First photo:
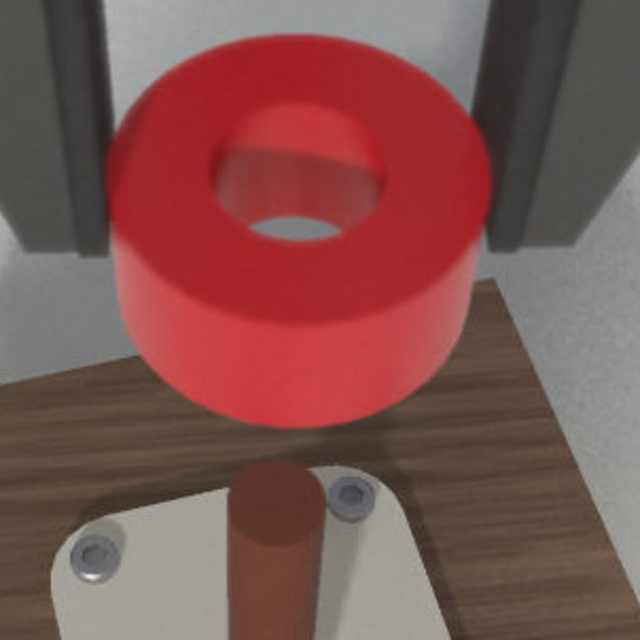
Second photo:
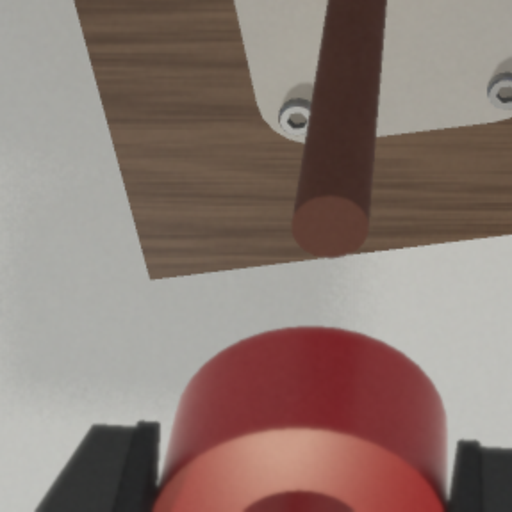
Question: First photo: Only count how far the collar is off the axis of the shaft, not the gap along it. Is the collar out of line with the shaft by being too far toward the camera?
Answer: No
